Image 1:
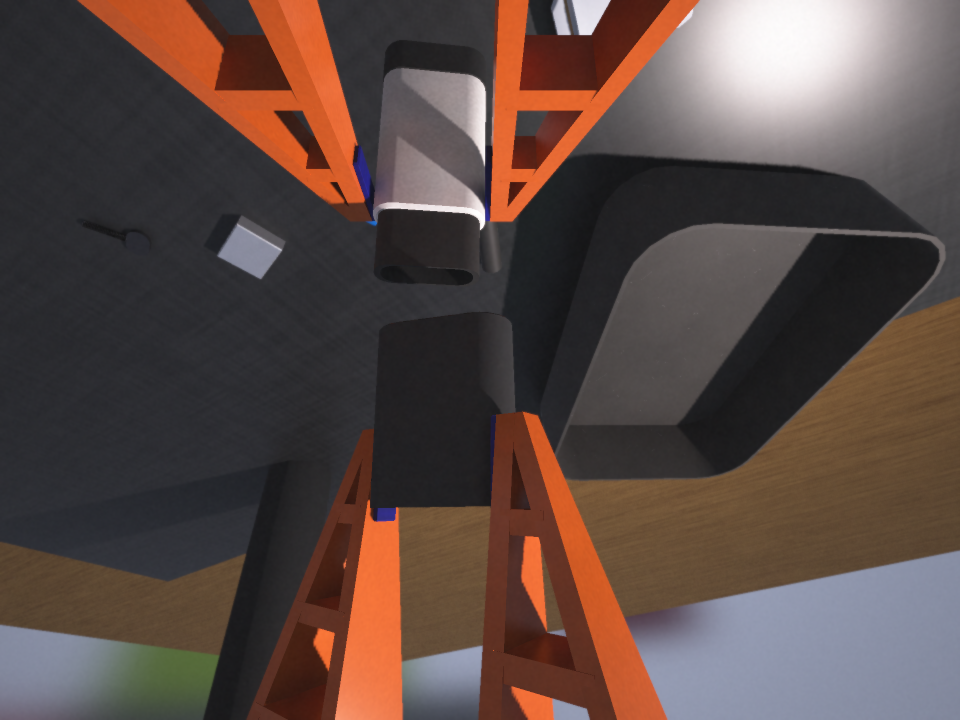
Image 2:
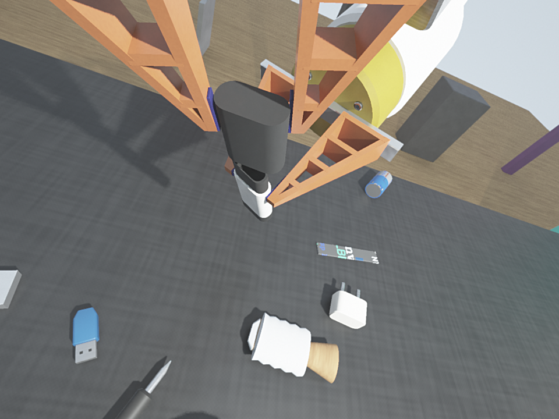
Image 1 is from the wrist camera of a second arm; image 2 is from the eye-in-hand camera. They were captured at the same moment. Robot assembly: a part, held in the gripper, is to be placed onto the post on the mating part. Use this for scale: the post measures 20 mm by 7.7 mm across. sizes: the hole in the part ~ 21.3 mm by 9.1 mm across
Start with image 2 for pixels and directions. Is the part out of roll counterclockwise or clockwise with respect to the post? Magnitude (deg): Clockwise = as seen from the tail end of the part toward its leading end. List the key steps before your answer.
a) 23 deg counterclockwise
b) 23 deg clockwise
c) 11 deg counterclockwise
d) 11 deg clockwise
Across its leading end, its midline runs from (229, 145) to (283, 166)
Matched to the post, that would run from (236, 138) to (276, 174)
So it's rolled about 23° counterclockwise
Final answer: a

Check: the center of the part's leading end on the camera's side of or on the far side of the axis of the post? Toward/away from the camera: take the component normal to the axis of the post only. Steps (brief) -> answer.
Image 2: leading end at (256, 156), post at (249, 166)
Image 1: leading end at (444, 329), post at (427, 276)
Let g be the gap along the axis, d the offset away from image 2's camera, and s the offset to the right in image 2
s ≈ 3.6 mm
In image 2 it looks 3.9 mm out along the axis: 0.5 g + 0.86 d - 0.02 s = 3.9
In image 1 it looks 9.2 mm out along the axis: 0.9 g - 0.24 d - 0.37 s = 9.2
Solving: g = 11.2 mm, d = -1.9 mm
Final answer: camera's side

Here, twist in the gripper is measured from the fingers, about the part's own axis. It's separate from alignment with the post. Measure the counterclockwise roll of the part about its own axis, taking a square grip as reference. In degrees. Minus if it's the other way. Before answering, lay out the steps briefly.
Across its leading end, its midline runs from (229, 145) to (283, 166)
Square in the fingers, that would run from (226, 154) to (285, 157)
So it's rolled about 21° clockwise
Final answer: -21
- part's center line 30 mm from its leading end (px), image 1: (443, 502)
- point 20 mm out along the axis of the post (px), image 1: (422, 378)
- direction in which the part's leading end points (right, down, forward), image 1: [-0.02, -0.95, 0.30]
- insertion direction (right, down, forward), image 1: [0.01, -0.96, 0.28]
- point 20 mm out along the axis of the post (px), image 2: (244, 140)
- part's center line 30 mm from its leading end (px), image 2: (251, 103)
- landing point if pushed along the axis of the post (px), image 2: (258, 169)
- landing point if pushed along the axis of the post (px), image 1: (446, 272)

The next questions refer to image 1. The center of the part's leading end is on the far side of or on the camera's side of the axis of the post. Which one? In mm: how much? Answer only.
camera's side, 1.8 mm

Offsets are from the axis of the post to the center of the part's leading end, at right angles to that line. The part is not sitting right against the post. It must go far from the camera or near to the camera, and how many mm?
Far from the camera, by 1.8 mm.
